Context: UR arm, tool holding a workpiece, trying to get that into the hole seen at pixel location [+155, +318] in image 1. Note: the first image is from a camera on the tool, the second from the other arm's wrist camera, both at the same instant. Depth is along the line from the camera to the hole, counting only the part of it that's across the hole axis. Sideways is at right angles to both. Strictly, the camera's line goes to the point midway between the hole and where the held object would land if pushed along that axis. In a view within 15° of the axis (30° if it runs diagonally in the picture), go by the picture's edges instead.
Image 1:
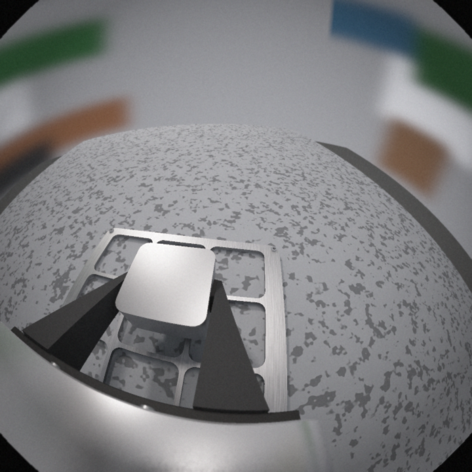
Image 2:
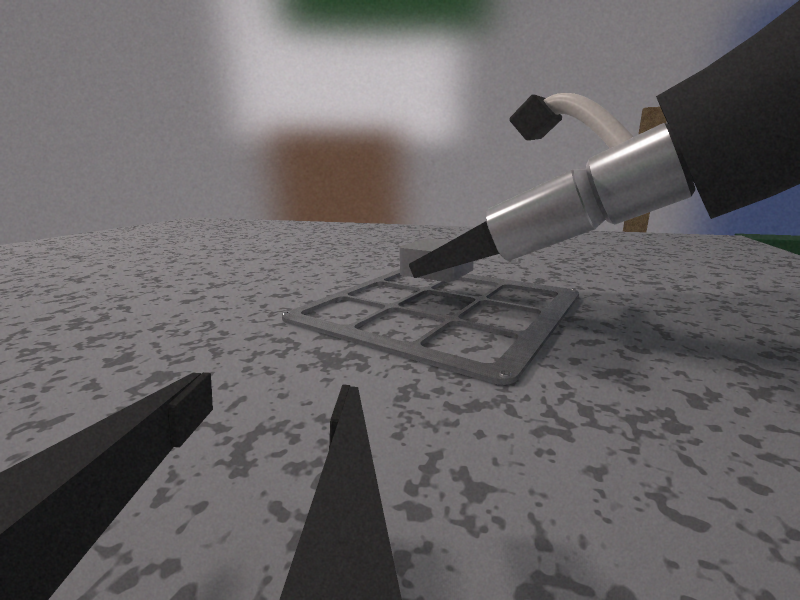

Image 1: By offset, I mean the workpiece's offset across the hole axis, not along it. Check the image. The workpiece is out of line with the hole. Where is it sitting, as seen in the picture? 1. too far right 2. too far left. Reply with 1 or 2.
1
